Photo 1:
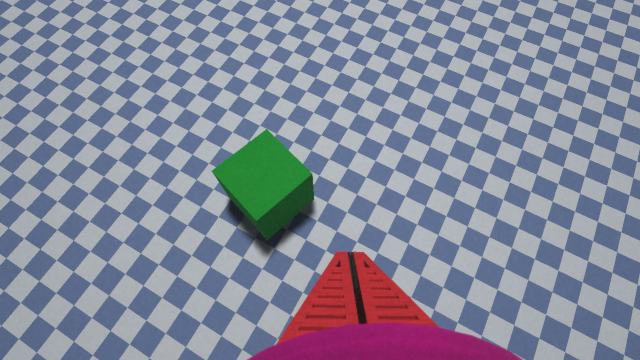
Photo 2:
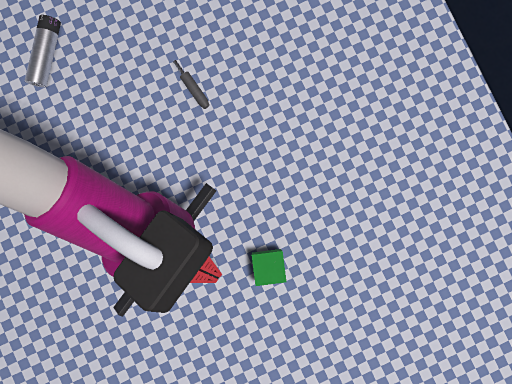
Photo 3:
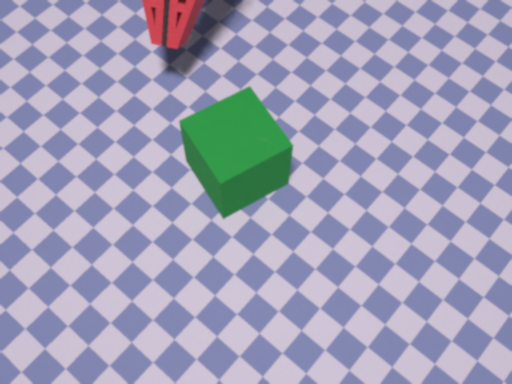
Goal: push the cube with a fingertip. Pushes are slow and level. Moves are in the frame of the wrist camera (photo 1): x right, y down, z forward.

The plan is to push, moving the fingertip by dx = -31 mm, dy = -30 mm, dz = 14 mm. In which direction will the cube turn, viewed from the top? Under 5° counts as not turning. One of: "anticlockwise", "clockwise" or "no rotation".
no rotation

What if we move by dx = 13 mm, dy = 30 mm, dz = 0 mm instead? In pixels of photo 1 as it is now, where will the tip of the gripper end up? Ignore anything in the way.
(383, 344)

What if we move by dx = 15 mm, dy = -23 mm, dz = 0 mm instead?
(388, 209)

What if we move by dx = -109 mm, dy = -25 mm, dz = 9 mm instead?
(84, 203)

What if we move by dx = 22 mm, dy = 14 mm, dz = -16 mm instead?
(418, 318)

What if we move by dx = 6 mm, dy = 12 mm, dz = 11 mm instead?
(360, 290)
